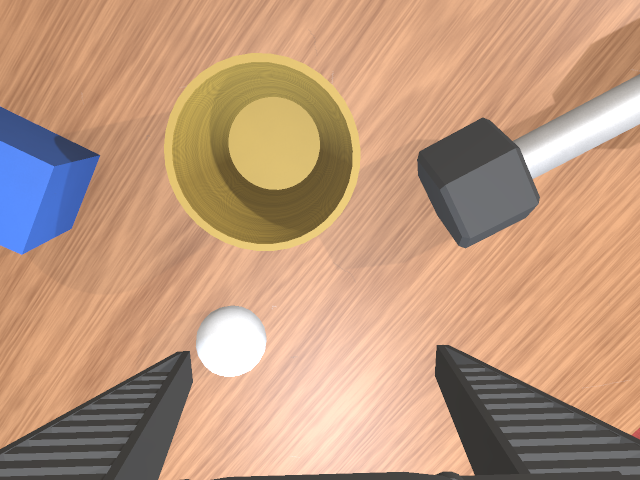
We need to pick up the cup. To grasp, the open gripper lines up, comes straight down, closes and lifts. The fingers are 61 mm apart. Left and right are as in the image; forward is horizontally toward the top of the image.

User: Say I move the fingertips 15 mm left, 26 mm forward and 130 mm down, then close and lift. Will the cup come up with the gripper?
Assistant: No

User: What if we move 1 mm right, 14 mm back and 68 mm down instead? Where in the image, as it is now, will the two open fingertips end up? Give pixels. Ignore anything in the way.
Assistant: (238, 305) and (391, 301)

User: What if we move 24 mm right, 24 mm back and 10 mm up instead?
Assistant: (287, 476) and (536, 469)
